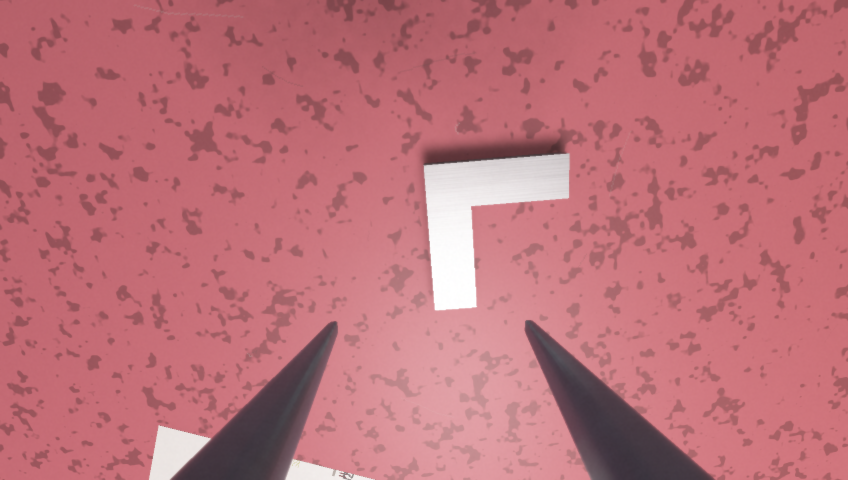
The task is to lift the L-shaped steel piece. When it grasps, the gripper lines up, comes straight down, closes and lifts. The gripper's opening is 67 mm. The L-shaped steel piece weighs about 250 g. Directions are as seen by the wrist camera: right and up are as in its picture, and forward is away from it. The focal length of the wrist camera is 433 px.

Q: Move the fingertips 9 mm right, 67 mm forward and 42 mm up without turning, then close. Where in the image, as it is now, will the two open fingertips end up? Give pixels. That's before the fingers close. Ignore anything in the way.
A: (381, 218) and (512, 217)

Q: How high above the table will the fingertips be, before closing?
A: 18 mm

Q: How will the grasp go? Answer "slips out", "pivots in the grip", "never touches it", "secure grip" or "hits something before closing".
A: never touches it
